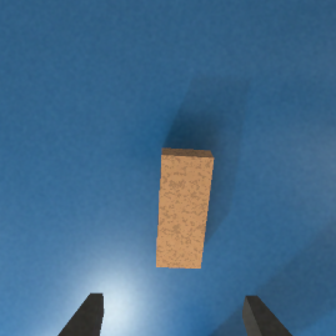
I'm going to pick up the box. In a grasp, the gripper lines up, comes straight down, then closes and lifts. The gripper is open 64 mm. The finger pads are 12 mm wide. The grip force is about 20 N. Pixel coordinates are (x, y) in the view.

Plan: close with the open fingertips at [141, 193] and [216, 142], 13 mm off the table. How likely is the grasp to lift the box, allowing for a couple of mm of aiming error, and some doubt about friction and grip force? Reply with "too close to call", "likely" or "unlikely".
too close to call
